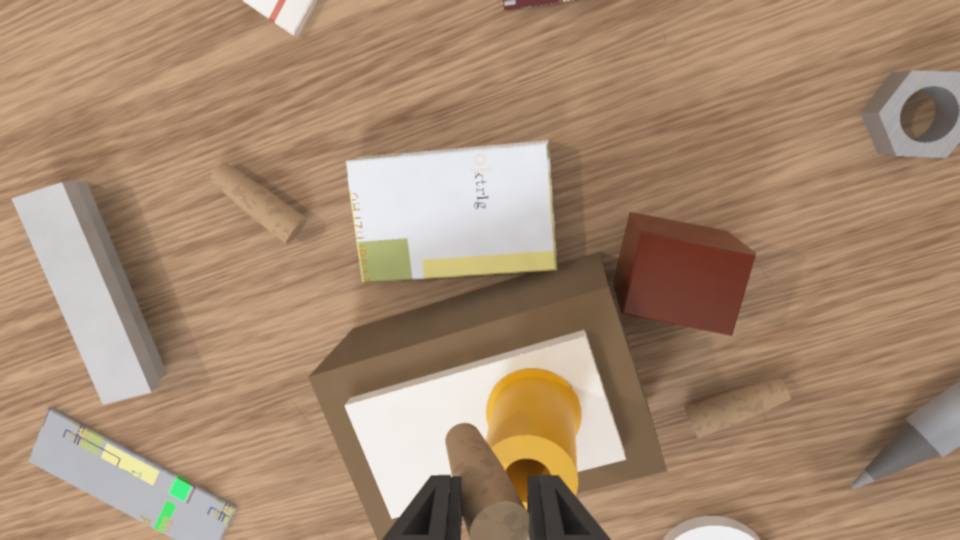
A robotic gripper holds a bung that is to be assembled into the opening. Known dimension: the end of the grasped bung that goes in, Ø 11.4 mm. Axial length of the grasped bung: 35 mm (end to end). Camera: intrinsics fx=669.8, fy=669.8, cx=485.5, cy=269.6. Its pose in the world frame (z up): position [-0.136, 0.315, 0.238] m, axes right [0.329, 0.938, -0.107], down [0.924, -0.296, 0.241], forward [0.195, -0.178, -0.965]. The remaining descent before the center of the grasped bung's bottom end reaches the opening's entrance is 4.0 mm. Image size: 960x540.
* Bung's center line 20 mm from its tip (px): (482, 485)
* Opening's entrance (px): (527, 480)

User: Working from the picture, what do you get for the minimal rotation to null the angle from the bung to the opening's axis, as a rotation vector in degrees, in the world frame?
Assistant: [18, -7, 0]
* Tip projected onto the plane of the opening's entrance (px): (465, 431)
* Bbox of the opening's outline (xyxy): [503, 458, 552, 502]

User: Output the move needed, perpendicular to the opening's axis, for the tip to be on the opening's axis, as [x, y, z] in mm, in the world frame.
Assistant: [16.8, 10.4, 0.0]

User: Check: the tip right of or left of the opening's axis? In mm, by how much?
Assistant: 17 mm left
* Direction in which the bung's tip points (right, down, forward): [-0.24, -0.25, 0.94]
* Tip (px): (462, 439)

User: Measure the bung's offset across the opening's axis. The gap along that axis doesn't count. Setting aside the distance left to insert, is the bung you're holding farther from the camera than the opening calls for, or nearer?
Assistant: Nearer

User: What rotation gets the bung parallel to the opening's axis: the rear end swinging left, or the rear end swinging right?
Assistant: Left
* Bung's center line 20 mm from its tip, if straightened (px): (449, 485)

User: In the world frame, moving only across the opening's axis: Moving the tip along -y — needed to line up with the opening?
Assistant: No
